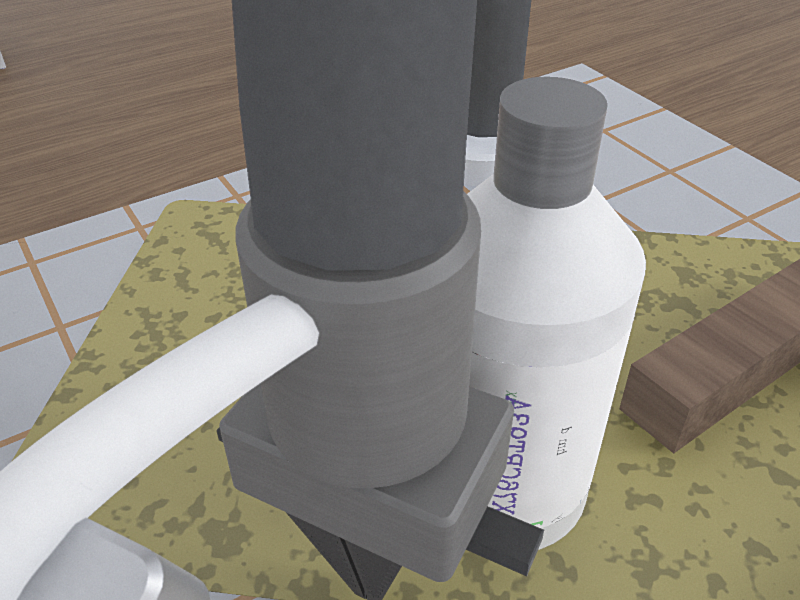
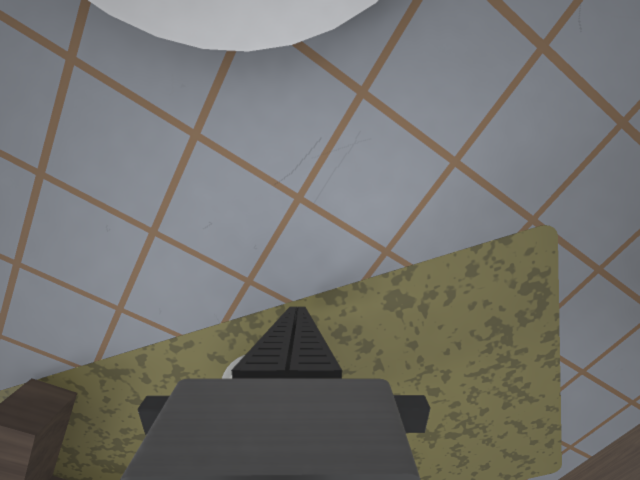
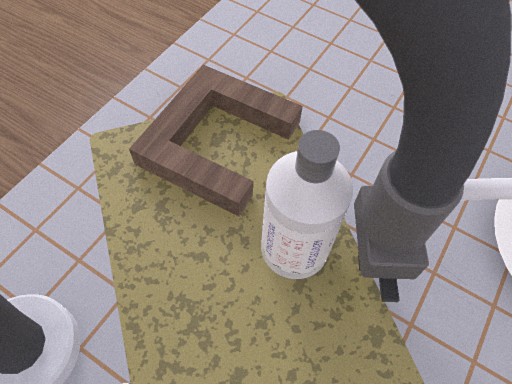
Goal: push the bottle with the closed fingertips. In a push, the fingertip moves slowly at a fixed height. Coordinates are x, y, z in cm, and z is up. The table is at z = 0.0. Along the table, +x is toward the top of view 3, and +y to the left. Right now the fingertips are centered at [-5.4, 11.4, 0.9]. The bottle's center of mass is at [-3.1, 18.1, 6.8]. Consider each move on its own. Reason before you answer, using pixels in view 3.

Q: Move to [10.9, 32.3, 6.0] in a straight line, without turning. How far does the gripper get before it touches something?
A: Path of the gripper's tip: [365, 266] to [157, 98]
Height above the table: 0.9 cm to 6.0 cm
After 1.2 cm, the body of the gripper hits the bottle at [348, 198].
Answer: About 1.2 cm

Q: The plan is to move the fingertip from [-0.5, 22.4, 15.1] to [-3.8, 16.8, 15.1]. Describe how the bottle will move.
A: Center of mass: [302, 215]
Path: [254, 129] to [334, 167]
The push is 15.1 cm up, and the edge of the base is 3.3 cm past the center of mass.
Tipping takes table friction over about 0.2, and most tables have more.
Answer: It starts to tip over.

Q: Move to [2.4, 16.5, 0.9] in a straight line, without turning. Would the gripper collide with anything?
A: Path of the gripper's tip: [365, 266] to [308, 195]
Height above the table: 0.9 cm to 0.9 cm
After 1.5 cm, the body of the gripper hits the bottle at [348, 198].
Answer: Yes.
